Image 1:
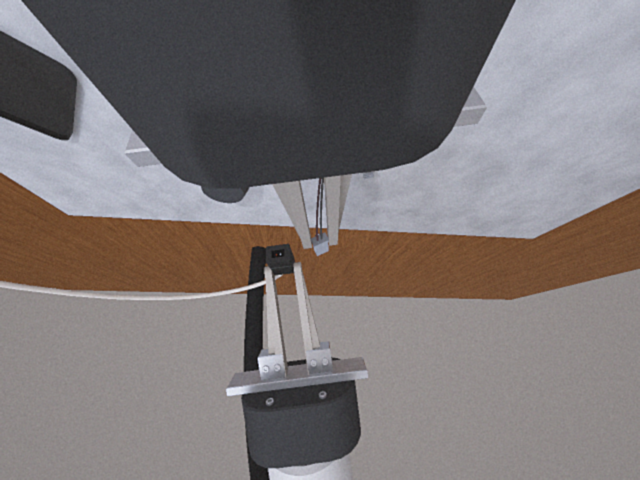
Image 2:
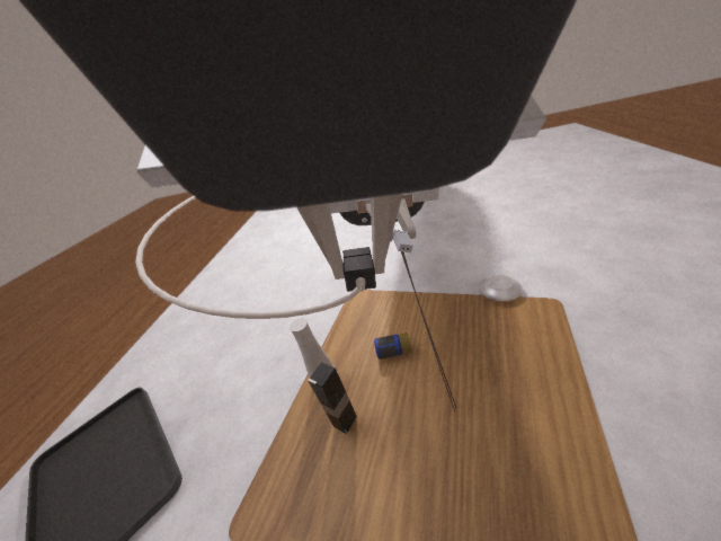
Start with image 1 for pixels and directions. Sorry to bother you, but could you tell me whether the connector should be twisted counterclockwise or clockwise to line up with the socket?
Clockwise
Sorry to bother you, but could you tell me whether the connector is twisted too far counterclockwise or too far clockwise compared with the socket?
Counterclockwise
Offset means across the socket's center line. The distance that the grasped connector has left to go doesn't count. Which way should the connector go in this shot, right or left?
It should go left.
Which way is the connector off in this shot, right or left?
It's off to the right.
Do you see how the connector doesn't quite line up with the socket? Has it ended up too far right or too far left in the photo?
It's ended up too far right.
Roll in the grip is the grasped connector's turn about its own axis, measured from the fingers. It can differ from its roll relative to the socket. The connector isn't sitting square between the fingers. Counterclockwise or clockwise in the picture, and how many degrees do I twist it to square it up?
Clockwise, 18°
